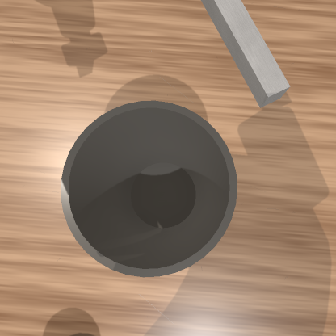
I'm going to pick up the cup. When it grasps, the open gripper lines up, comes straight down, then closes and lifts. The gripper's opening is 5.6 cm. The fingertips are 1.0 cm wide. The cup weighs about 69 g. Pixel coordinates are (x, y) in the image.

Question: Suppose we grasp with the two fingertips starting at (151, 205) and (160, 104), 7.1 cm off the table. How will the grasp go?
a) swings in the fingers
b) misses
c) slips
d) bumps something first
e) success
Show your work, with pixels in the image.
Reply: Way in: clear.
The fingers overlap it by 2.3 cm from their tips.
Width at the pads: 0.5 cm
Once gripped, the pads press on it about 5° from head-on.
Weight: about 69 g
Center of mass: (158, 191), 3.7 cm horizontally from the middle of where it's gripped
The pads can hold that.
Answer: e
